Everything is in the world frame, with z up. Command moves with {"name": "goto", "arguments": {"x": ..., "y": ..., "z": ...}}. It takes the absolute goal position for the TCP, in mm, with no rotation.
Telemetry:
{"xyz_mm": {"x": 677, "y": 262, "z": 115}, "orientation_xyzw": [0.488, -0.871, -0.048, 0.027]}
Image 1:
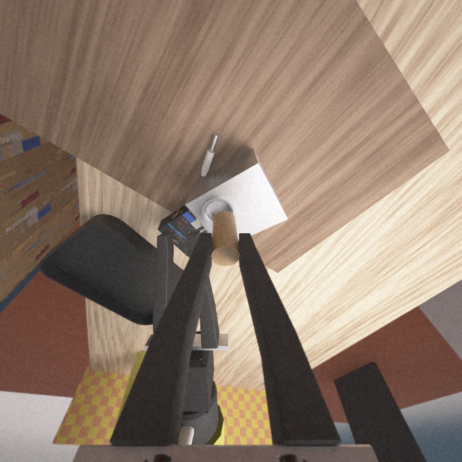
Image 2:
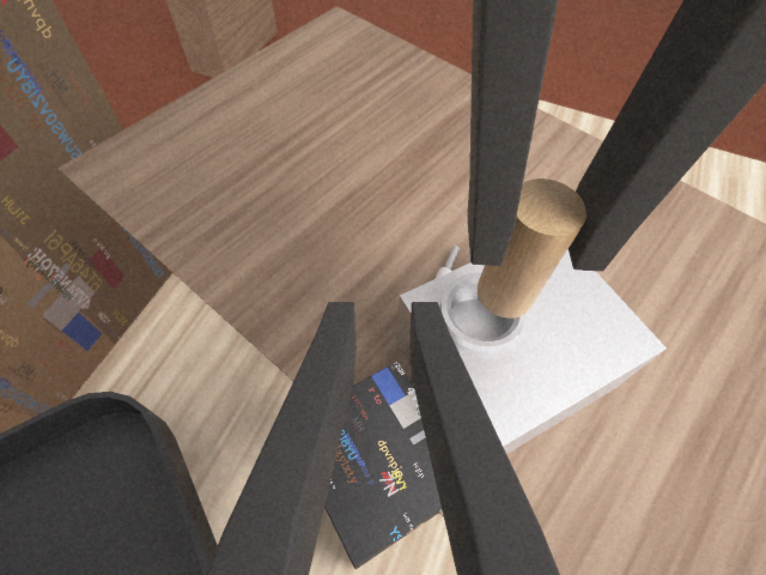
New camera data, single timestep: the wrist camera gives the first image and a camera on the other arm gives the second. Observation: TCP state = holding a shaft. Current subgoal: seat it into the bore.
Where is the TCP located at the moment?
{"x": 677, "y": 262, "z": 115}

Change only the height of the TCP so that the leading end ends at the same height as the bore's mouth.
{"name": "goto", "arguments": {"x": 677, "y": 262, "z": 102}}

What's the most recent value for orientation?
[0.488, -0.871, -0.048, 0.027]
